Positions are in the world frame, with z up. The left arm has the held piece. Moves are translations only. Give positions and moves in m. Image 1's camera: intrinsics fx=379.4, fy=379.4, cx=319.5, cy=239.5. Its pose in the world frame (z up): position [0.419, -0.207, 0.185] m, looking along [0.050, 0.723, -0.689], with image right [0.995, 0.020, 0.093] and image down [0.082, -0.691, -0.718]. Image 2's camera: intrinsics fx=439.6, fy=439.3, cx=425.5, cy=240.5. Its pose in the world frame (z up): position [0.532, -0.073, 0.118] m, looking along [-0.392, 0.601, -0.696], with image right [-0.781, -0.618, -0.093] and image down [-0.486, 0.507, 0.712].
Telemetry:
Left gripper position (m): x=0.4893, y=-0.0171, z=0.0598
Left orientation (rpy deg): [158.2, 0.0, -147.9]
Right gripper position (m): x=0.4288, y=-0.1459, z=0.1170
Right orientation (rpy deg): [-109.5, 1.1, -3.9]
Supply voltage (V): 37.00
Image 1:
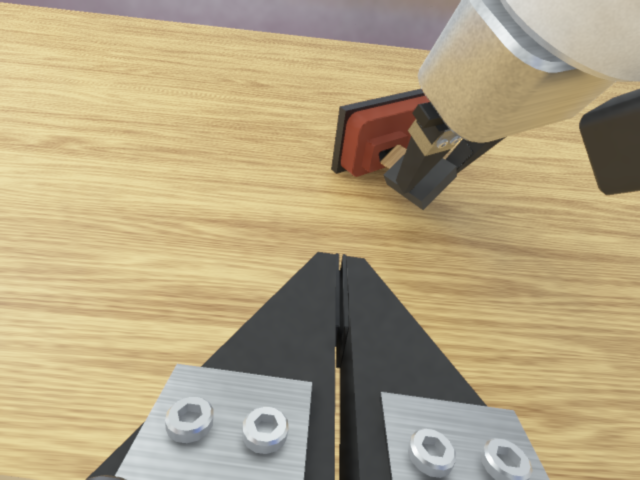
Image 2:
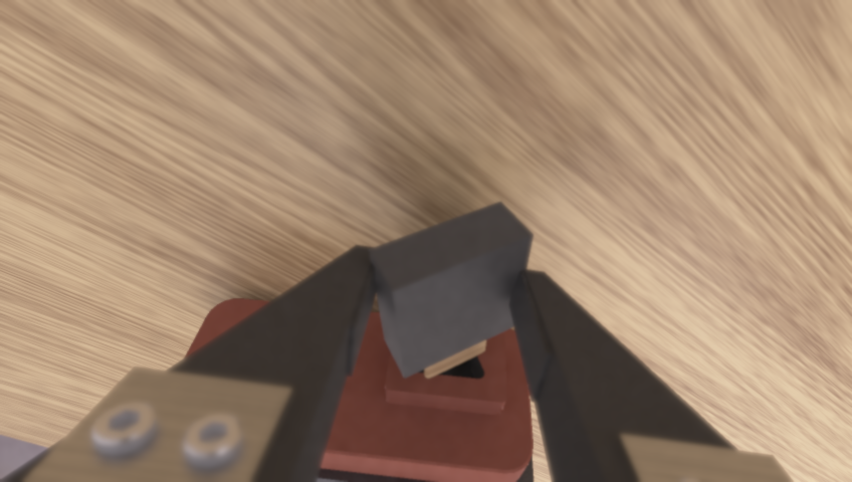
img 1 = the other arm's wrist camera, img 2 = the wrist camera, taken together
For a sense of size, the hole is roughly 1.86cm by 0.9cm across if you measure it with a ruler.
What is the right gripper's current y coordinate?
-0.1459
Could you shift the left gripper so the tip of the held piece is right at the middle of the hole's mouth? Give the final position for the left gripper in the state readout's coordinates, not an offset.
x=0.4886, y=-0.0154, z=0.0601
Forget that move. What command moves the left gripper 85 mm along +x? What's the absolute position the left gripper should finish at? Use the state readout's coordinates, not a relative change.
x=0.5743, y=-0.0171, z=0.0598
